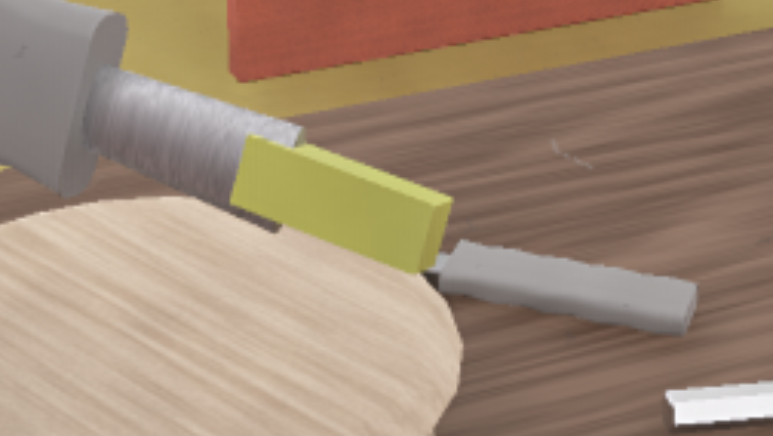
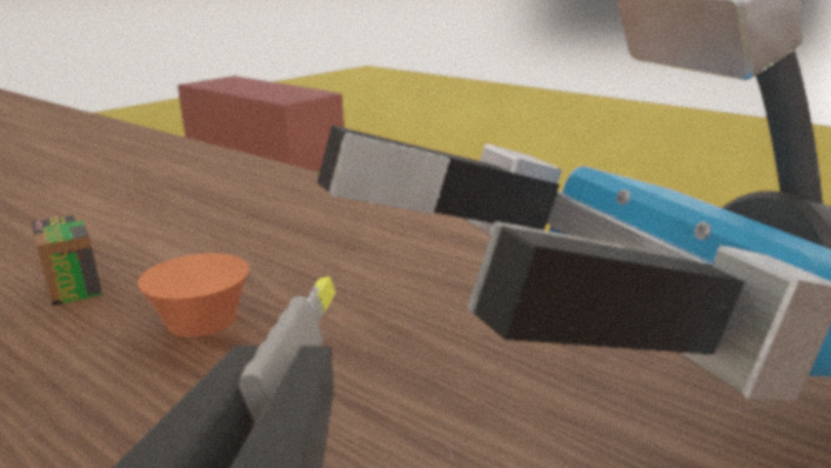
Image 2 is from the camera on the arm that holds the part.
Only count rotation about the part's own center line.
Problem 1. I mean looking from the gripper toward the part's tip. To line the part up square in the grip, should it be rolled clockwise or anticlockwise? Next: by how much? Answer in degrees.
clockwise, 17°
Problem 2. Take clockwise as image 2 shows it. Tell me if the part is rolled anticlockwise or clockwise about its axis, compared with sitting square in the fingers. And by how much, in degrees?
anticlockwise, 17°
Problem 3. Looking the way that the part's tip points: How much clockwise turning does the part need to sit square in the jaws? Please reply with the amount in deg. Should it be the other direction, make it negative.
17
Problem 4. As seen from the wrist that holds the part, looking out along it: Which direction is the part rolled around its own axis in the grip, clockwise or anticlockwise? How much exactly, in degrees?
anticlockwise, 17°
